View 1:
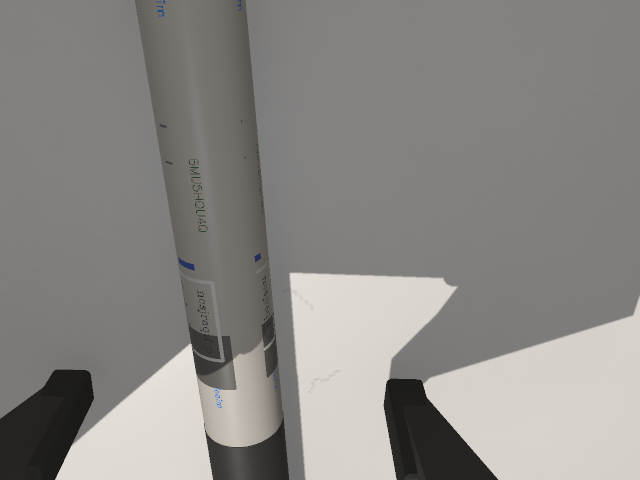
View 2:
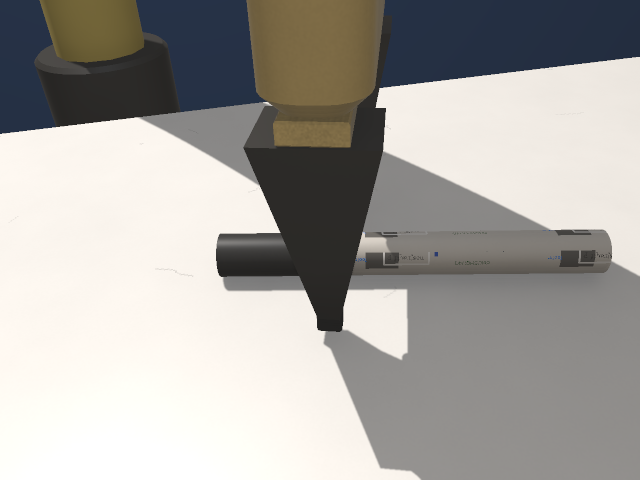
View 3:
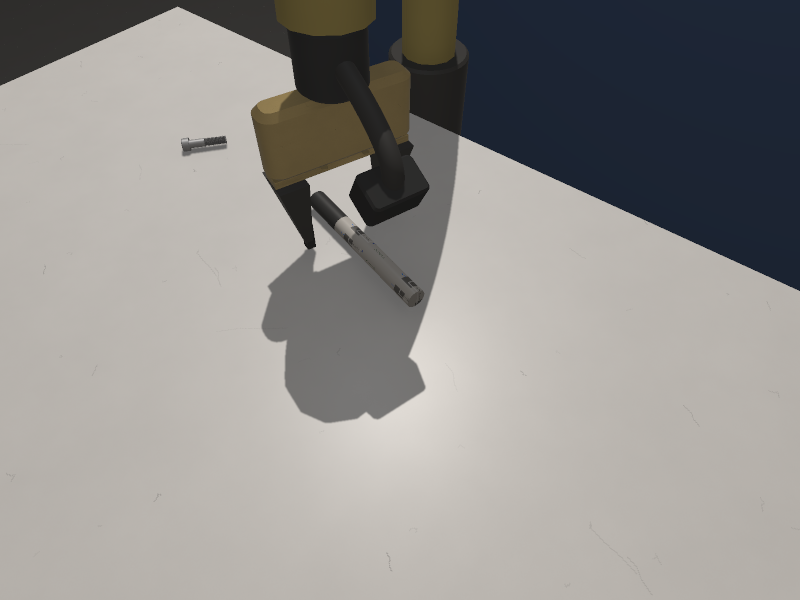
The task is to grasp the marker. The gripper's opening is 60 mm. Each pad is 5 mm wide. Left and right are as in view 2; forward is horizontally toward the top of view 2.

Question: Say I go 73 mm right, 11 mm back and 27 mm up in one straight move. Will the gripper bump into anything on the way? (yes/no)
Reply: no
